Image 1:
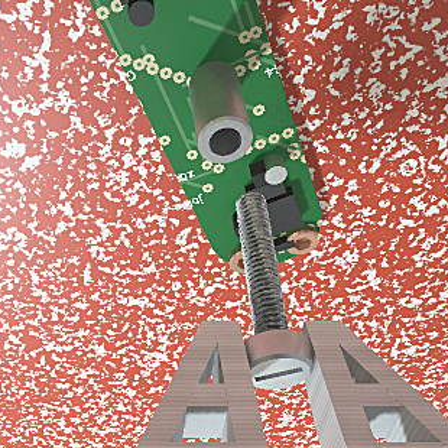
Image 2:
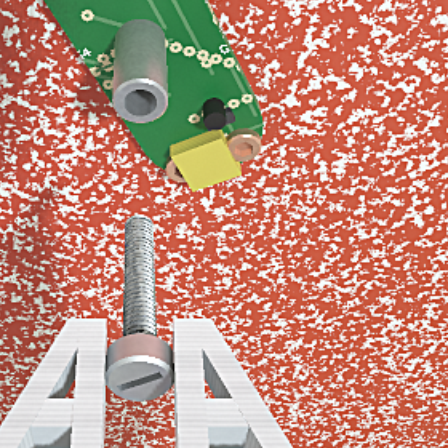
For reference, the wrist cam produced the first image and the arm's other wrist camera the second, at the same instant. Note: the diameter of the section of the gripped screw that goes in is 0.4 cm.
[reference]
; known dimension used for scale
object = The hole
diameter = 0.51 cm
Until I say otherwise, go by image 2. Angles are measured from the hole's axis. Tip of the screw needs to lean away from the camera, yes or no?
No

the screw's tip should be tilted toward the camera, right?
yes

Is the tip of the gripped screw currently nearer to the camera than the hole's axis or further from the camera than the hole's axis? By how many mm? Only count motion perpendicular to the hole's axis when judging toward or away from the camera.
further, 4.8 mm

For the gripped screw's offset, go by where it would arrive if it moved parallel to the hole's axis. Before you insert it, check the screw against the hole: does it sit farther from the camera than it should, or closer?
Farther
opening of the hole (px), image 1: (225, 142)
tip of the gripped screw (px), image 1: (250, 202)
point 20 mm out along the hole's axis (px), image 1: (242, 227)
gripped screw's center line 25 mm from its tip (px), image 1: (277, 366)
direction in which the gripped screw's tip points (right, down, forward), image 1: [0.00, -0.84, 0.54]
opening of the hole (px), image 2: (140, 103)
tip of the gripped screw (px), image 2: (139, 224)
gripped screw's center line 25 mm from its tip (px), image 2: (139, 373)
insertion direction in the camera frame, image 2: [0.00, -0.69, 0.73]
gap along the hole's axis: 20.7 mm
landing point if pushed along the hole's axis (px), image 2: (139, 127)
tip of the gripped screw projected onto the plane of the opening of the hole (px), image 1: (231, 114)

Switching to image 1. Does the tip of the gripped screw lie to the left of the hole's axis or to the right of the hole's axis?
right

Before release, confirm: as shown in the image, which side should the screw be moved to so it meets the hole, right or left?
Left

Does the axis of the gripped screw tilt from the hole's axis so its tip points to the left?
no

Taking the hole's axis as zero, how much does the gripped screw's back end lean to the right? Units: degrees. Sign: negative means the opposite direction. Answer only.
-2
